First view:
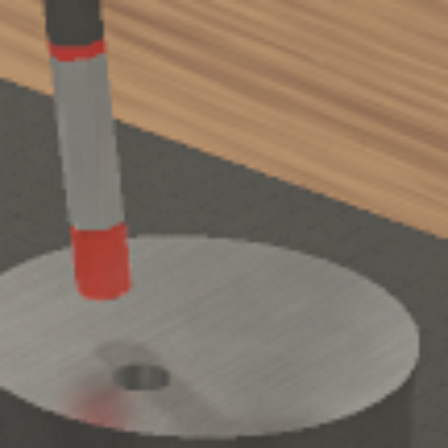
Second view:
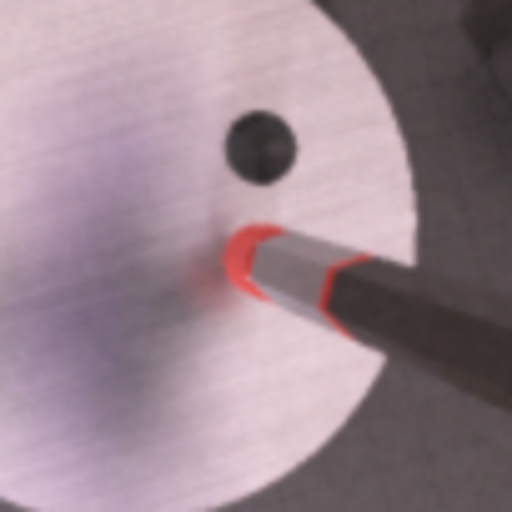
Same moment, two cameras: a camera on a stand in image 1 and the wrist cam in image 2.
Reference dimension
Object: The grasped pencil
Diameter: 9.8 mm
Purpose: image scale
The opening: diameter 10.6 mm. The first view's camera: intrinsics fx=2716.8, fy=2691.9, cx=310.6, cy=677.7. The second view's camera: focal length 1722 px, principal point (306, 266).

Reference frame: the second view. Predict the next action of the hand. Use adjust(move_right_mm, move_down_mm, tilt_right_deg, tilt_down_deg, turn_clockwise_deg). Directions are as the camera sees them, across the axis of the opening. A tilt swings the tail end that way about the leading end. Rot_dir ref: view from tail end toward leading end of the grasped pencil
adjust(2.4, -15.8, -4, -7, 0)
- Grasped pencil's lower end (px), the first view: (104, 292)
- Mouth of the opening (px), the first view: (141, 377)
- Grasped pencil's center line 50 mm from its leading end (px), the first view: (73, 16)
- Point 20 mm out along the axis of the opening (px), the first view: (144, 273)
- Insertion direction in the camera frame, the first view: [-0.06, 0.83, 0.55]
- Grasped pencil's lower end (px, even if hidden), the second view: (257, 257)
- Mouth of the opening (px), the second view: (260, 148)
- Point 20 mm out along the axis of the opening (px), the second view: (291, 134)
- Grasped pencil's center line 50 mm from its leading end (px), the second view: (377, 302)
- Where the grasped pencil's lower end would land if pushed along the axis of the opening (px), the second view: (244, 259)
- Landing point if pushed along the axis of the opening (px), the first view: (104, 339)
